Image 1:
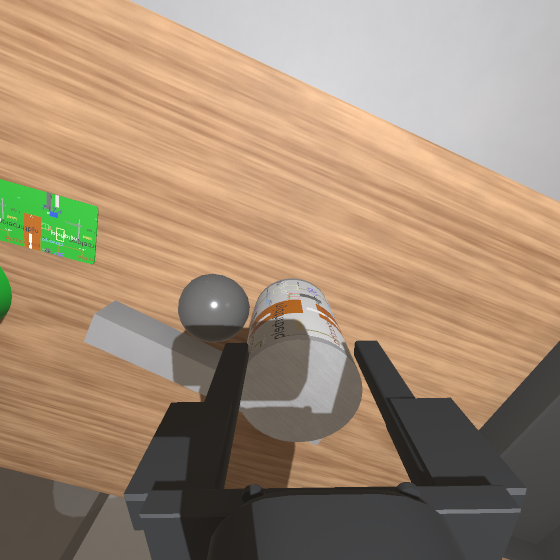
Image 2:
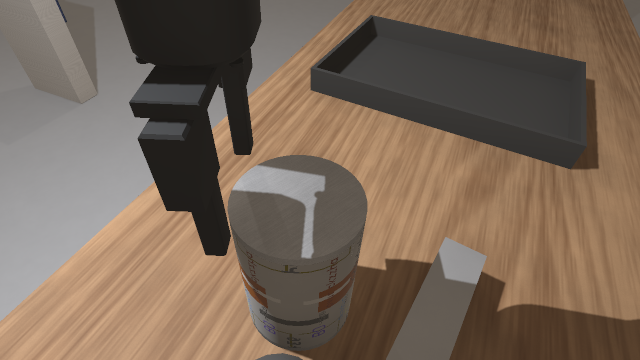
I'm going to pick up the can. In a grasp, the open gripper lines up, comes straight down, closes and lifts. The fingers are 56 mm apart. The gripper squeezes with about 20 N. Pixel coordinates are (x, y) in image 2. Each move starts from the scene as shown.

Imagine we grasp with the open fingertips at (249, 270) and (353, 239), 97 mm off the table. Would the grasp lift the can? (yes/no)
no

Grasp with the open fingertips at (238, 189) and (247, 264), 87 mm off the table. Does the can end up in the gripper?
No.
